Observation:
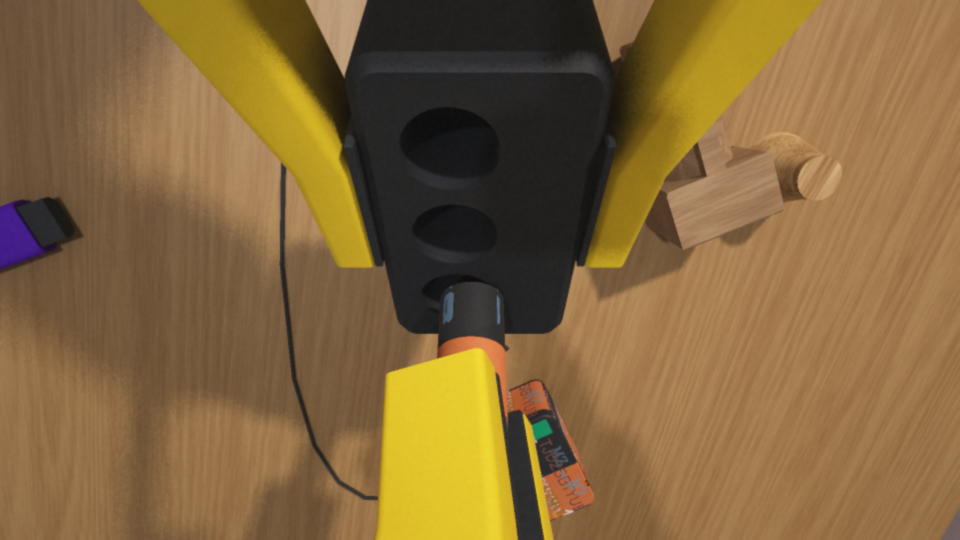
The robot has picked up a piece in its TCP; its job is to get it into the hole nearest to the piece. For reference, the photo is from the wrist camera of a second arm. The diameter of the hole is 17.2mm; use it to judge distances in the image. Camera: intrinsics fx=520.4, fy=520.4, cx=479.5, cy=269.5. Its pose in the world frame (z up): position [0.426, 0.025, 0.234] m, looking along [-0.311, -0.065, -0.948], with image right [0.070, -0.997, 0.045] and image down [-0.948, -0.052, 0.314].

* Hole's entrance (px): [457, 297]
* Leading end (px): [471, 299]
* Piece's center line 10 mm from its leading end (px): [471, 337]
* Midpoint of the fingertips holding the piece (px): [465, 404]
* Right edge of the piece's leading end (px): [503, 300]
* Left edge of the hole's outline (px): [420, 296]
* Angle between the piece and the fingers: 7.0 deg
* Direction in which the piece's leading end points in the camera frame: [0.00, -0.78, 0.63]
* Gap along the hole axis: 1.8 mm
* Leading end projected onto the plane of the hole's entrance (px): [472, 293]
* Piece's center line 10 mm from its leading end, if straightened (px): [471, 337]

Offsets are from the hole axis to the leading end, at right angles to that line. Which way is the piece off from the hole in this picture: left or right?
right

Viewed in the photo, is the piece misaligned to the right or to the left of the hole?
Right

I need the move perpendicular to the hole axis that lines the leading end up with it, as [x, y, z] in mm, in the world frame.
[-1.5, 3.1, -1.0]

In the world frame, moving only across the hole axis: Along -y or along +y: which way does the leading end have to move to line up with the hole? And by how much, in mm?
+y, 3.1 mm

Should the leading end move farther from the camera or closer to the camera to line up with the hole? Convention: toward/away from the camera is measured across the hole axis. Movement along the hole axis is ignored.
Farther

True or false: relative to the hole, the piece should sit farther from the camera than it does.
True

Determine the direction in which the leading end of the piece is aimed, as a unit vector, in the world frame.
[0.54, 0.00, -0.84]
